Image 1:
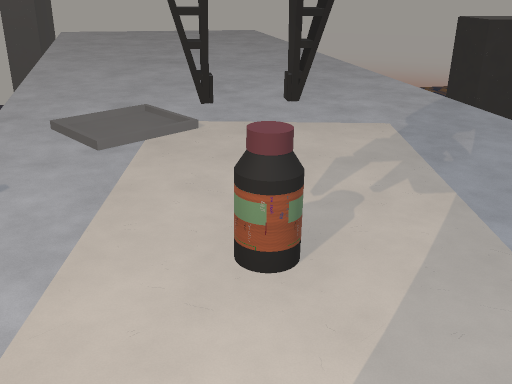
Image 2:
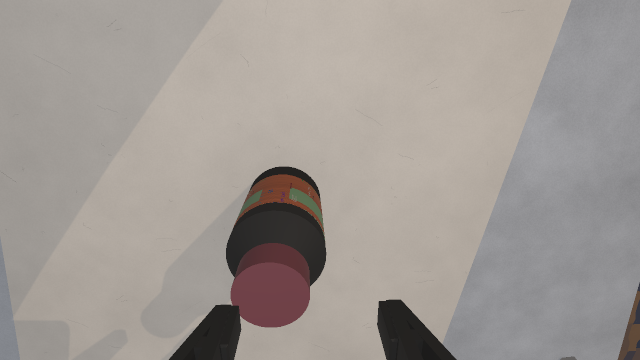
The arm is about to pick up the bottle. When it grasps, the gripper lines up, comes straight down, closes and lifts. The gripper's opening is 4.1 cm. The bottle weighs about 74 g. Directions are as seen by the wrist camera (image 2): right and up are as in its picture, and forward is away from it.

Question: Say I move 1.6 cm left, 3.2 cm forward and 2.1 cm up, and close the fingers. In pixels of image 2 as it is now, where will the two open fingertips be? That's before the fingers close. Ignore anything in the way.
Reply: (219, 231) and (323, 228)

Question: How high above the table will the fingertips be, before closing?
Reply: 6.6 cm

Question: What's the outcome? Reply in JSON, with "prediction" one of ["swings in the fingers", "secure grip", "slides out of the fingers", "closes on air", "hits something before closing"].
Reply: {"prediction": "slides out of the fingers"}
